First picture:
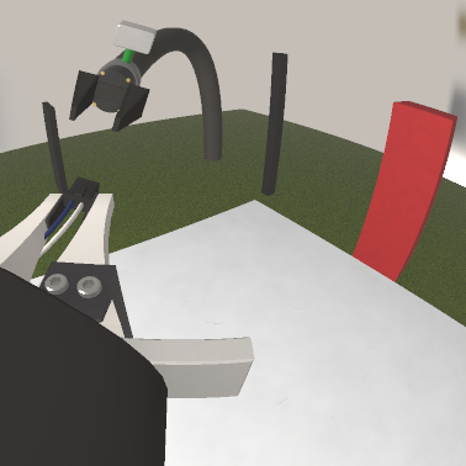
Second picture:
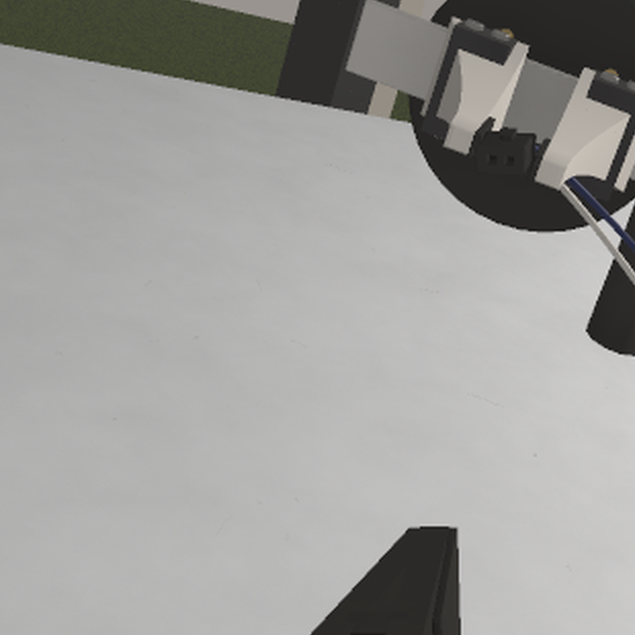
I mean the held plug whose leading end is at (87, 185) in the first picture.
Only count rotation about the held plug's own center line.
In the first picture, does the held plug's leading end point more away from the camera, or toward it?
Away
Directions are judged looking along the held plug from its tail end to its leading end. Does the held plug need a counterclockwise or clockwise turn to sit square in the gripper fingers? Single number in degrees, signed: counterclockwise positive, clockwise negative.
+17.7
